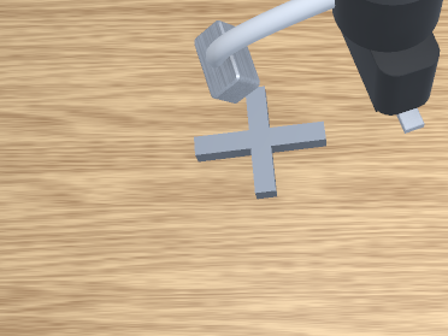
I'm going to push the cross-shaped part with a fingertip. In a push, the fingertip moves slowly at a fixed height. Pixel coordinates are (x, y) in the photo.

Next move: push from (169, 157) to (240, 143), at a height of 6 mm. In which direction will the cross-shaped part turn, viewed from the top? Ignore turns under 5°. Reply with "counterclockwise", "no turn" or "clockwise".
no turn

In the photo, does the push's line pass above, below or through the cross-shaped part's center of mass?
Through it

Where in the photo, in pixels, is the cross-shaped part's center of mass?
(260, 141)

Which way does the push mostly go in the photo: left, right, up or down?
right
